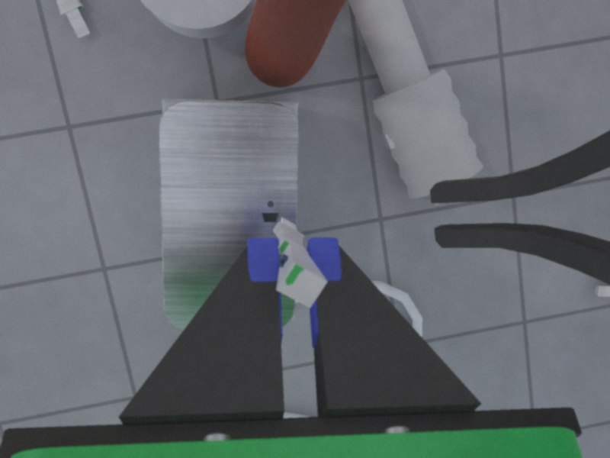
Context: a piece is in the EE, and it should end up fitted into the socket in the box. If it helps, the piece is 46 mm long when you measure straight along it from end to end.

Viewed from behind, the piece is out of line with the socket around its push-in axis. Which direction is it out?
Clockwise
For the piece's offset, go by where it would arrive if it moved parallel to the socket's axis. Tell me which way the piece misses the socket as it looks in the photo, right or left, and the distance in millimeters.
Right, 4.2 millimeters
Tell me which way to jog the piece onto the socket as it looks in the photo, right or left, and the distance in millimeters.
Left, 4.2 millimeters
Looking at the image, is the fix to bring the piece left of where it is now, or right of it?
The fix is to bring it left.
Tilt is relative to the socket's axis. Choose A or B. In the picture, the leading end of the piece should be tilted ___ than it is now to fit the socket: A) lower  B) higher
A
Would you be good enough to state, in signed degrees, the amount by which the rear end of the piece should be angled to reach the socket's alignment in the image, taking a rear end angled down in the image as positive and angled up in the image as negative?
-6°
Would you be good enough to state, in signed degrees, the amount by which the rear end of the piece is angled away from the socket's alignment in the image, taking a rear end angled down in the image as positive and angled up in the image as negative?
+6°
